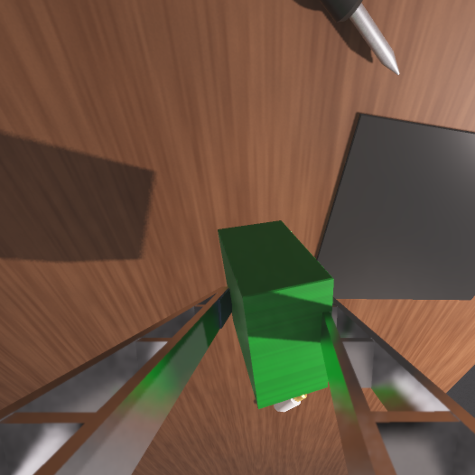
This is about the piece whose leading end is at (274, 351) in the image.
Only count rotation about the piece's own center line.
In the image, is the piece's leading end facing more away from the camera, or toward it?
Away
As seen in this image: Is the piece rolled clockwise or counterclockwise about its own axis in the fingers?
Counterclockwise
